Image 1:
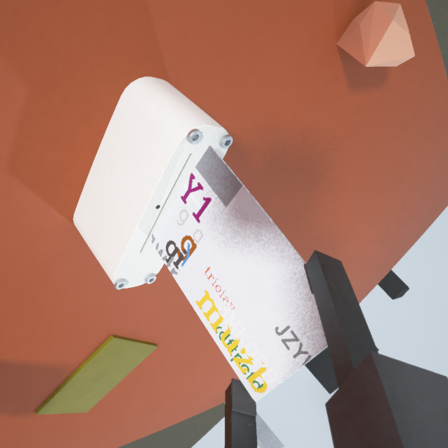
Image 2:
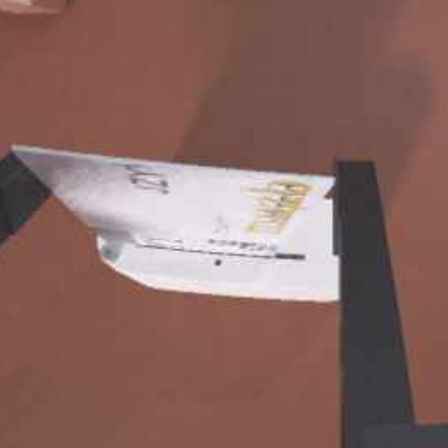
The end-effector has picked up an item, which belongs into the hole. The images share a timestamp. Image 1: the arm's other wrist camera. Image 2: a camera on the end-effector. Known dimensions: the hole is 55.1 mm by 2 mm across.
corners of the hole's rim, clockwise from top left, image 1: (189, 154), (193, 154), (142, 252), (139, 252)
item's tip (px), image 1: (177, 195)
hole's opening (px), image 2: (218, 251)
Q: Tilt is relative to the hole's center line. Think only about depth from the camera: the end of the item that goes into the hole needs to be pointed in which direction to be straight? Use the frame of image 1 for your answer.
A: Away from the camera
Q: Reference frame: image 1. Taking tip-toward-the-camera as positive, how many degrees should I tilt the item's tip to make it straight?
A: -3 degrees
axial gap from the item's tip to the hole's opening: 4.2 mm
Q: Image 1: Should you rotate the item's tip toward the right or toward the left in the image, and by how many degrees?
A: Toward the left, 6°
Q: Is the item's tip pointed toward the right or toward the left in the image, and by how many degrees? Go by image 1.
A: Toward the right, 6°
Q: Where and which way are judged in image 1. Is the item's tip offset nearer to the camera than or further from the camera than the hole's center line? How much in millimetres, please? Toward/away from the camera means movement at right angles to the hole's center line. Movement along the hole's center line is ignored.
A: nearer, 5.7 mm
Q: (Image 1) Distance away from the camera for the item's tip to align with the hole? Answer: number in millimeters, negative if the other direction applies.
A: 5.7
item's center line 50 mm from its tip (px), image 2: (179, 214)
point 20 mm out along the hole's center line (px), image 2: (212, 239)
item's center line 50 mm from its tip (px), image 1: (243, 288)
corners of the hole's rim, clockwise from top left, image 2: (137, 240), (304, 254), (303, 260), (136, 246)
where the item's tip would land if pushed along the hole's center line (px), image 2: (190, 250)
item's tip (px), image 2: (188, 248)
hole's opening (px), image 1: (164, 206)
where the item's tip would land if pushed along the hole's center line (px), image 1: (172, 189)
